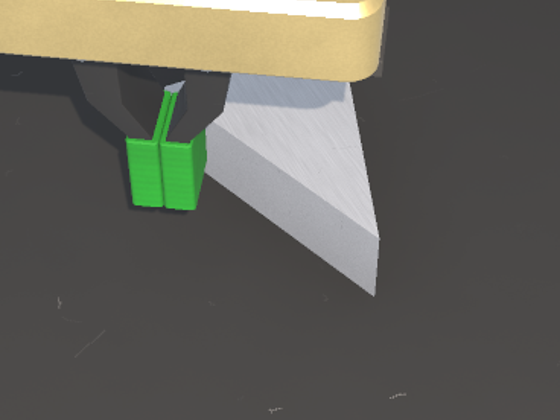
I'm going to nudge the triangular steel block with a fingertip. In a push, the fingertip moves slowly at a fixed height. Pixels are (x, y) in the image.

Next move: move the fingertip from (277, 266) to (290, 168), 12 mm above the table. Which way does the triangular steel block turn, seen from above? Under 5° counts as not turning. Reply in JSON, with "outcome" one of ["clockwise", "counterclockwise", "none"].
{"outcome": "counterclockwise"}
